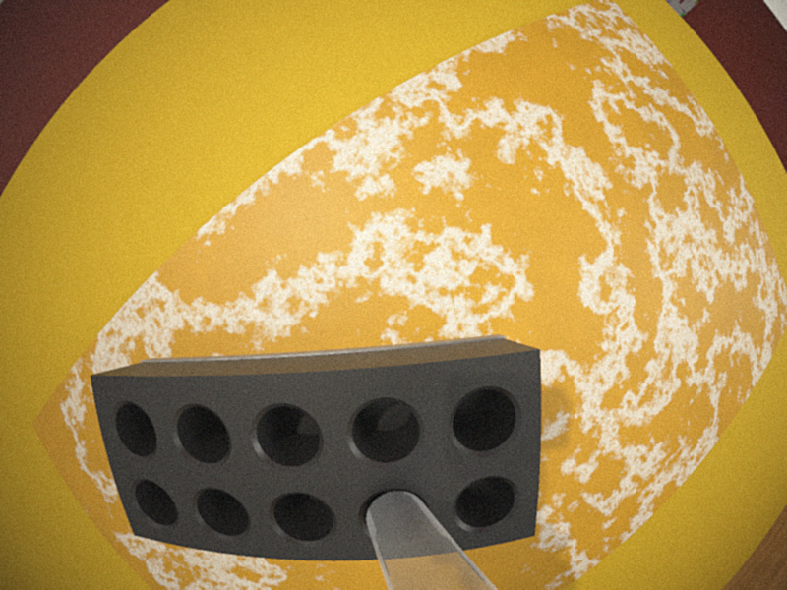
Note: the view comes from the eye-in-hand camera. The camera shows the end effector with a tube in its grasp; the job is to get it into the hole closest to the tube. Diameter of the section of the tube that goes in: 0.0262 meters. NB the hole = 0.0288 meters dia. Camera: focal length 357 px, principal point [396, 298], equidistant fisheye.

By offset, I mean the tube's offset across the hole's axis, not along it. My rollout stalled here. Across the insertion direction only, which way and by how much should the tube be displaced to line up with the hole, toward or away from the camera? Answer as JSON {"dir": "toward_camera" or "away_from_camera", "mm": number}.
{"dir": "away_from_camera", "mm": 4}

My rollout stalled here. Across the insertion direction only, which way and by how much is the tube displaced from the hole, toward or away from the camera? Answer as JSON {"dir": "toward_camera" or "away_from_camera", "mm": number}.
{"dir": "toward_camera", "mm": 4}

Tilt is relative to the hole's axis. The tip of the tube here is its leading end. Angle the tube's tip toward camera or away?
toward

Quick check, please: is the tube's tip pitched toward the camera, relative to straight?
No

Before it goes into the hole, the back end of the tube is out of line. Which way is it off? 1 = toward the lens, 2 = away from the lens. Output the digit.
1

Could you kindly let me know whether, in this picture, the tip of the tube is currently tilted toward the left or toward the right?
The tip is tilted toward the left.

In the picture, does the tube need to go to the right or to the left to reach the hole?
It needs to go to the left.
